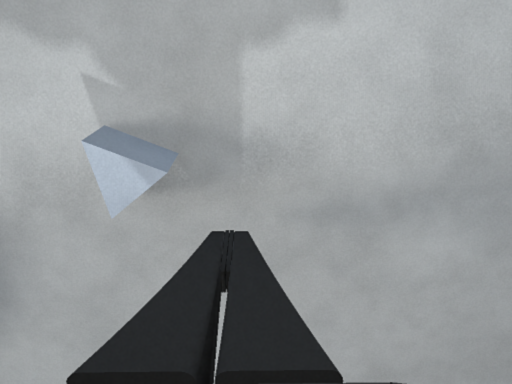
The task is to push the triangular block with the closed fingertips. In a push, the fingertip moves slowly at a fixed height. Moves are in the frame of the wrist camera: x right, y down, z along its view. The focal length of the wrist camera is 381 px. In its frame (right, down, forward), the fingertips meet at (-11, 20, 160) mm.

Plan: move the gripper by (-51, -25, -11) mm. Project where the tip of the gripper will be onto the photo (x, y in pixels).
(97, 179)

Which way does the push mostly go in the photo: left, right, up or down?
left

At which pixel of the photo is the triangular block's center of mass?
(129, 167)

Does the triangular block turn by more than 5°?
Yes
